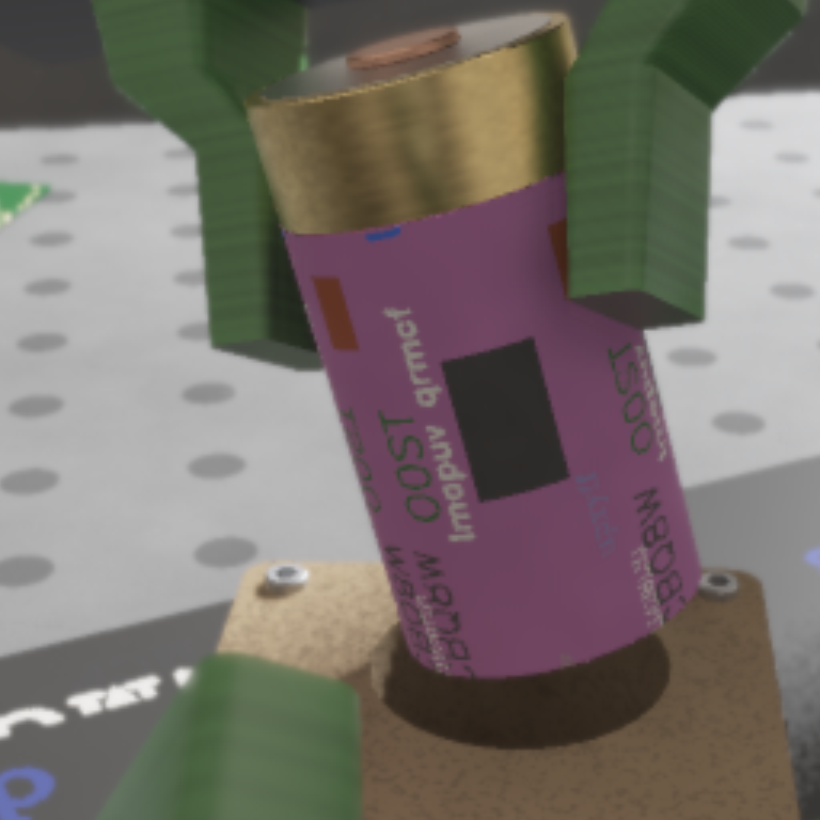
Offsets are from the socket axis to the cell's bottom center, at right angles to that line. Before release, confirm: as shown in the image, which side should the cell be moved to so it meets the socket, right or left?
Left
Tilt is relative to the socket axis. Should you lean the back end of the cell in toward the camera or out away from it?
toward
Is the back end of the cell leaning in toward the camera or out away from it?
away
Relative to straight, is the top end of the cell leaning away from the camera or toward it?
It leans 6 degrees away from the camera.
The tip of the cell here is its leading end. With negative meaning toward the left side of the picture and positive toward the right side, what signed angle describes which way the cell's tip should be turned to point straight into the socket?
-14°
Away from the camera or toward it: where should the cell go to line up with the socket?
Away from it
